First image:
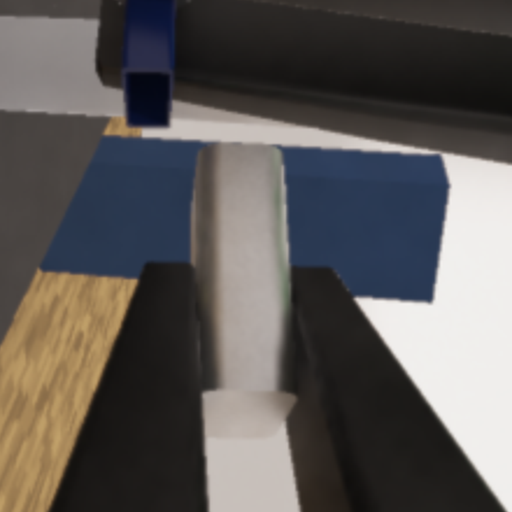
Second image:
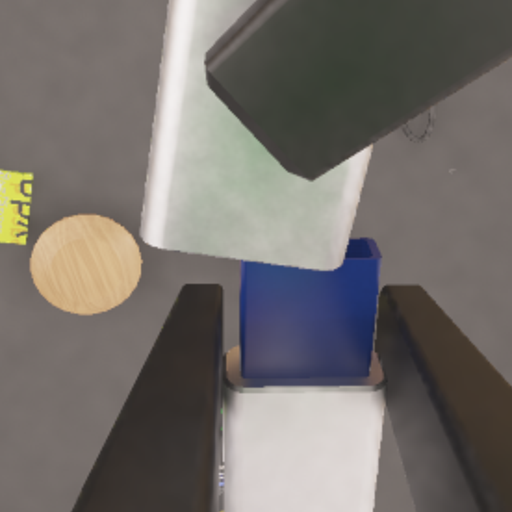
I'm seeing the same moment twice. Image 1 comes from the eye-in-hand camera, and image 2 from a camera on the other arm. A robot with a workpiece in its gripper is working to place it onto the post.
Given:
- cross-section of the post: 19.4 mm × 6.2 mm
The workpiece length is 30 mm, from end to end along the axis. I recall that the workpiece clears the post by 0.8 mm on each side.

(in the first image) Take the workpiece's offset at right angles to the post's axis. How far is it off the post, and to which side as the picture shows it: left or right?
11 mm to the right
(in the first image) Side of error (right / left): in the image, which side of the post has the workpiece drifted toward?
Right
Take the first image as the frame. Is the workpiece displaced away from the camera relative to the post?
Yes
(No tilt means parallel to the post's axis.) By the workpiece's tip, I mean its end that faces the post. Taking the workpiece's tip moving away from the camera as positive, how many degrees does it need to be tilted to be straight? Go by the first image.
-9°
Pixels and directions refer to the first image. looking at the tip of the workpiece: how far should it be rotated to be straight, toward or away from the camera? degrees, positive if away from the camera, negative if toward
-9°
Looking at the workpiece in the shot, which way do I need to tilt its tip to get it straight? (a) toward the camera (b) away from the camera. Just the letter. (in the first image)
a
